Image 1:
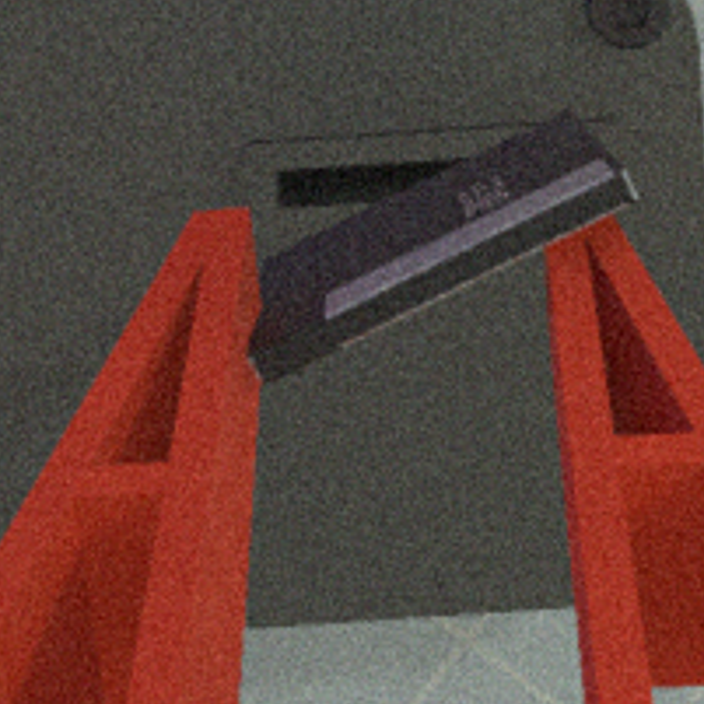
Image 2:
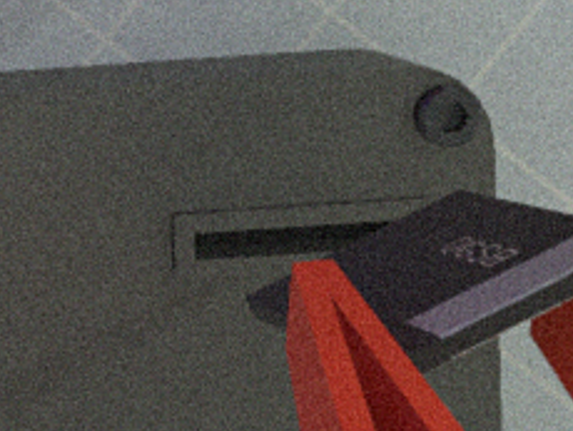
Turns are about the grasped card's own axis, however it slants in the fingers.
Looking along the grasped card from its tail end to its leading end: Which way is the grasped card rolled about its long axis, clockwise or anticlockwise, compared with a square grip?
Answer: Anticlockwise
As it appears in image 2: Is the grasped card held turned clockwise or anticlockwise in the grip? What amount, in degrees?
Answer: 22° anticlockwise
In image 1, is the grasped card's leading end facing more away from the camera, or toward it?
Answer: Away
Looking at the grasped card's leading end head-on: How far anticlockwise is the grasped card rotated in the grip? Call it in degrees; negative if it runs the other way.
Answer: -22
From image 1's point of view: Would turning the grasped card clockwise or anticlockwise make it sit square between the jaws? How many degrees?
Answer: 22° clockwise
